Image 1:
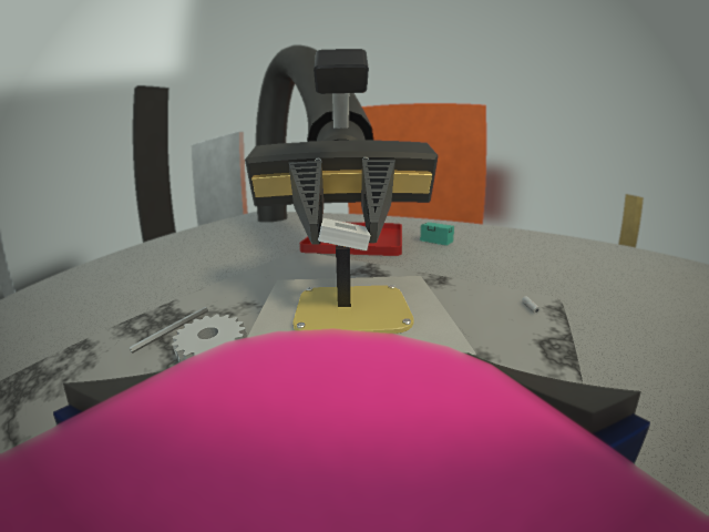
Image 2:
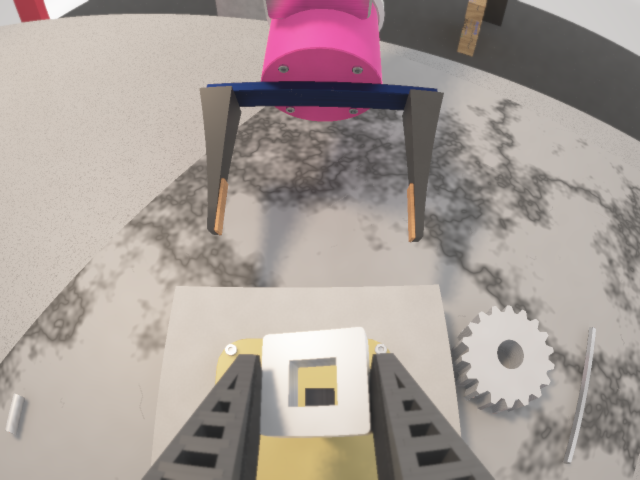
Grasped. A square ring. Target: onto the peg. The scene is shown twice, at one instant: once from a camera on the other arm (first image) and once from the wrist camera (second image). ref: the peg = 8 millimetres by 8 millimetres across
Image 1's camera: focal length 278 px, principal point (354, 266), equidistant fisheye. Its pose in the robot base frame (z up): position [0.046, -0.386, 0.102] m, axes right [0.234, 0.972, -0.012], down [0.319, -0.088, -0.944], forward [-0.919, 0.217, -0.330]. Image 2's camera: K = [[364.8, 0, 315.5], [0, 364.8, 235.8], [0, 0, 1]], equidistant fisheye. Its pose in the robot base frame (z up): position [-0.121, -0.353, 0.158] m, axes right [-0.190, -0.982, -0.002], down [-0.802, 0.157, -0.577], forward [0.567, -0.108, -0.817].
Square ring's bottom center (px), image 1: (342, 240)
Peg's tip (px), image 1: (342, 247)
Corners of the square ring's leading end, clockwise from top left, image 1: (321, 231), (362, 239), (367, 251), (317, 241)
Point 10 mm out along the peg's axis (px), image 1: (342, 230)
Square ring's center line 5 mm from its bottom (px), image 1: (344, 231)
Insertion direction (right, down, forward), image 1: [0.01, 0.94, 0.33]
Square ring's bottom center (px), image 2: (320, 388)
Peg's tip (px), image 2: (319, 402)
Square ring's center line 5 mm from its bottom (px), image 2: (315, 384)
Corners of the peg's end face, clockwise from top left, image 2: (304, 388), (334, 387), (335, 416), (304, 416)
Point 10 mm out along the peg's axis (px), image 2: (320, 395)
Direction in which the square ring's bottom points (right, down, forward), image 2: [0.23, 0.55, 0.80]
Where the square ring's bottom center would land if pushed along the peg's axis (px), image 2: (320, 391)
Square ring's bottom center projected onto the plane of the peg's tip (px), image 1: (342, 248)

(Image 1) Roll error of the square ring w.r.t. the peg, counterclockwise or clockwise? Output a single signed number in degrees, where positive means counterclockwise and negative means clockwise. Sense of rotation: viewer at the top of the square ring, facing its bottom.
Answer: 0.0

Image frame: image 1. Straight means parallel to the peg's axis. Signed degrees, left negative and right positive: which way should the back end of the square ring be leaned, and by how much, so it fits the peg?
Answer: -13.4°

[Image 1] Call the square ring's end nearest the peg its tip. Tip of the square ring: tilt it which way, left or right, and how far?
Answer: 13.4° to the right

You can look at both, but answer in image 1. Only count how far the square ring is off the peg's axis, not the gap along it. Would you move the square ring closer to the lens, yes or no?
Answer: No

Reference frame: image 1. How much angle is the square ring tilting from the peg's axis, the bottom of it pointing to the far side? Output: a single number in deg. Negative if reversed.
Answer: -0.8

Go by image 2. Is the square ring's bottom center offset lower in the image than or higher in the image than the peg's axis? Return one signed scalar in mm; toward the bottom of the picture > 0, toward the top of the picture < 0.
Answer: -3.0

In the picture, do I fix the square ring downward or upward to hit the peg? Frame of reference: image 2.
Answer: Fix it downward in the picture.

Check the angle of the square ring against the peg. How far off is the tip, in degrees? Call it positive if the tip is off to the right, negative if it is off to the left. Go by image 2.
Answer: +13.4°

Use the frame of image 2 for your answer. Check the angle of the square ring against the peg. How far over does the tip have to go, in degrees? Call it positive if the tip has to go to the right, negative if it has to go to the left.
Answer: -13.4°
